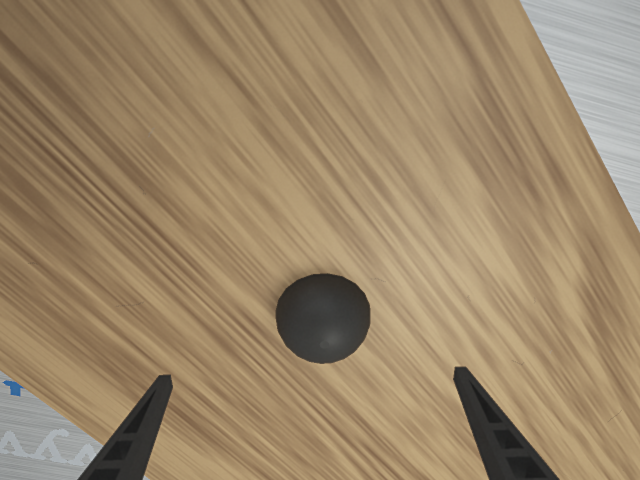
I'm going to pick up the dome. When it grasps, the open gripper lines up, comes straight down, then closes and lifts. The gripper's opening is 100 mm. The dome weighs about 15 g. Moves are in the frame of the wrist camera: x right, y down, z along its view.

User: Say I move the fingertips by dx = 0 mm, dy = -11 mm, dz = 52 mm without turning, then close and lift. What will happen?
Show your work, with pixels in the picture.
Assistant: Open fingertips: (207, 324) and (422, 319)
Their height above the table: 7 mm
Way in: clear.
The fingers overlap it by 16 mm from their tips.
Width at the pads: 42 mm
Once gripped, the pads press on it about 20° from head-on.
Weight: about 15 g
Center of mass: (323, 325), 1 mm horizontally from the middle of where it's gripped
The pads can hold that.
Answer: It's held firmly, and lifts cleanly.

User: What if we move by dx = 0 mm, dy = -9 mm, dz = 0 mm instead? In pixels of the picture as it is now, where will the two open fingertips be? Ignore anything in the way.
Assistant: (171, 353) and (453, 346)

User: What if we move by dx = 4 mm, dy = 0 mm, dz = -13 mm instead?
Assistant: (172, 392) and (477, 383)

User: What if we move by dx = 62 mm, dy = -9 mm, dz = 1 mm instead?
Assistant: (347, 354) and (627, 347)

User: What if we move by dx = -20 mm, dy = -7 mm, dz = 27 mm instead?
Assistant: (143, 345) and (387, 338)

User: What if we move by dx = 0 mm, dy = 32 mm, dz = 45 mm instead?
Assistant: (203, 423) and (425, 416)

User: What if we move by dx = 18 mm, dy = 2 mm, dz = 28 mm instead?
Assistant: (237, 364) and (478, 357)

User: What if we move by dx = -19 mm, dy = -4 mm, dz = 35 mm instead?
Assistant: (152, 346) and (386, 340)

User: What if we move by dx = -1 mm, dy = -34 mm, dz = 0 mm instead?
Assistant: (169, 283) and (451, 276)
